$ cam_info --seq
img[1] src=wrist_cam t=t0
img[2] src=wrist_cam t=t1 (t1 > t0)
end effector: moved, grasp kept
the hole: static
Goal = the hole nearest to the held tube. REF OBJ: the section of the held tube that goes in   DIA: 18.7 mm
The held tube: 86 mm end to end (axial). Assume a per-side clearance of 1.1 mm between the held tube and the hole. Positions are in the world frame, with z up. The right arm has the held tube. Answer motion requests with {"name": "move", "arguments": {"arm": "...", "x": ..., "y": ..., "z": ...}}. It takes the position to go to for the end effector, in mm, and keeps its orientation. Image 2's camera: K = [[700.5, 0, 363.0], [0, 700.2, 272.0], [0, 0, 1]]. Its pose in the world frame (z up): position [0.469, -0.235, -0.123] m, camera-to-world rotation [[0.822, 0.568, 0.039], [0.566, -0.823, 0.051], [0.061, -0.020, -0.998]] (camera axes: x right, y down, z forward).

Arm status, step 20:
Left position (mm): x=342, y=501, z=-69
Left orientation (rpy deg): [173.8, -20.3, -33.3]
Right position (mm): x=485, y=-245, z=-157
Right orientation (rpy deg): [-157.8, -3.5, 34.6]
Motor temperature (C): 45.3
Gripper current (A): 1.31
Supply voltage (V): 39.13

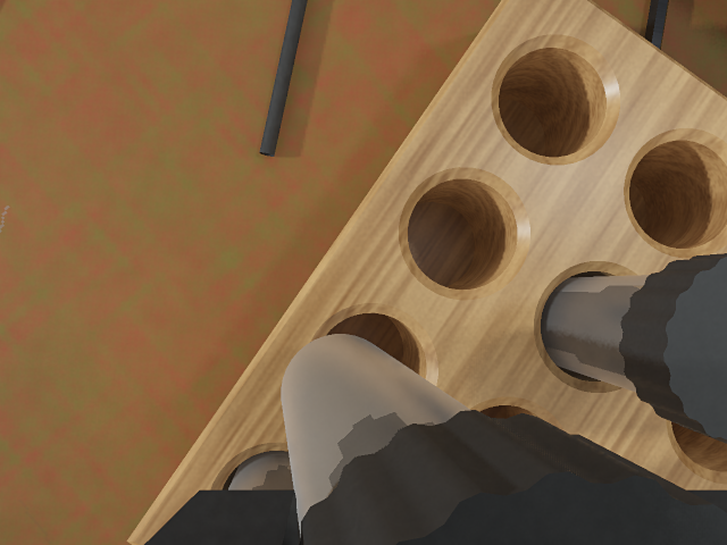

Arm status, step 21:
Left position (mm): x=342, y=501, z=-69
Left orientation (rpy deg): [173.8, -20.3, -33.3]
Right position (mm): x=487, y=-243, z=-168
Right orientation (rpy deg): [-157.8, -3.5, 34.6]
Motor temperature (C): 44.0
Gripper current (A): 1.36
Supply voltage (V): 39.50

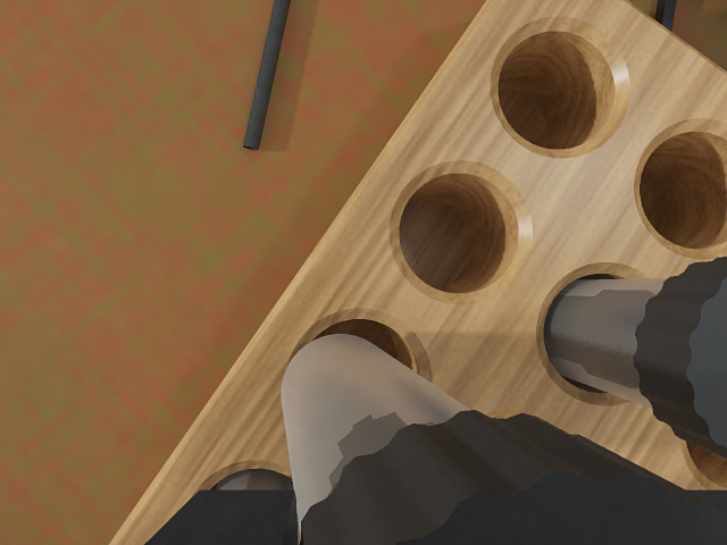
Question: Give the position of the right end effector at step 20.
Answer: x=485, y=-245, z=-157
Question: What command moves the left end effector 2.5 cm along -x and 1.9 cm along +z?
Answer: {"name": "move", "arguments": {"arm": "left", "x": 317, "y": 501, "z": -50}}
